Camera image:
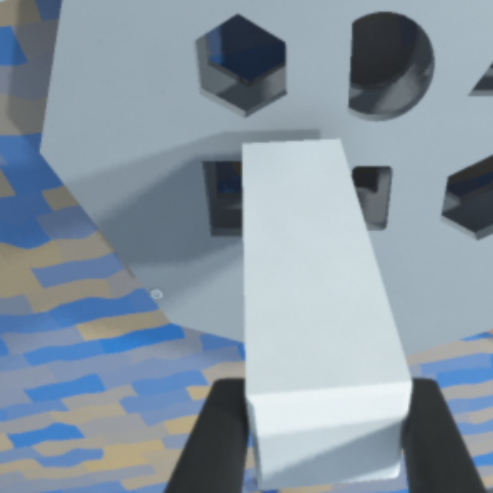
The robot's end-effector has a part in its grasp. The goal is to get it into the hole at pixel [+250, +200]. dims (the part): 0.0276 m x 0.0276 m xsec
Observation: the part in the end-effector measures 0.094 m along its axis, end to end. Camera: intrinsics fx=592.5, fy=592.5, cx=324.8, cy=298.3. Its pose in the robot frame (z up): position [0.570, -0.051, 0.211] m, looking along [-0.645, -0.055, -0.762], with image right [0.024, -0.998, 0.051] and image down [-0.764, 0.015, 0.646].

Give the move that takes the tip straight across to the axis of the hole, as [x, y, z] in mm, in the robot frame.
[-11.7, 13.7, 0.0]
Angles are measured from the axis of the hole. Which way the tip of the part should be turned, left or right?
It should be turned to the right.
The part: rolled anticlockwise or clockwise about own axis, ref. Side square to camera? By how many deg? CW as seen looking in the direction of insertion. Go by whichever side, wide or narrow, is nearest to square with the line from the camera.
Clockwise, 5°
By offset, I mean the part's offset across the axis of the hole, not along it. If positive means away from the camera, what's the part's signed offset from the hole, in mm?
-12.6 mm
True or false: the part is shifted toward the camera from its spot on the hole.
True
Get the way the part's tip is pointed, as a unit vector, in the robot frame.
[0.00, 0.06, -1.00]
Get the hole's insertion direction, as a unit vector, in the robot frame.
[0.00, 0.00, -1.00]
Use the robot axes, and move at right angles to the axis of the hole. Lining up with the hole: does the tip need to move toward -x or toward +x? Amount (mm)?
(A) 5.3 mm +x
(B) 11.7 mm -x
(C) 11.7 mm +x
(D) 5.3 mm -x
B
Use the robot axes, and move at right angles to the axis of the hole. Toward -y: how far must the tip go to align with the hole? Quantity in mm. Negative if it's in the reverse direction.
-13.7
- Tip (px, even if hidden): [292, 182]
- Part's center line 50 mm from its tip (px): [307, 289]
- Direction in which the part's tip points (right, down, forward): [-0.11, -0.65, 0.75]
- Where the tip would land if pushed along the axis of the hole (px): [292, 167]
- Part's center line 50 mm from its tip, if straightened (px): [294, 288]
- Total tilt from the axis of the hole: 4°
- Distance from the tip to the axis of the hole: 18.0 mm
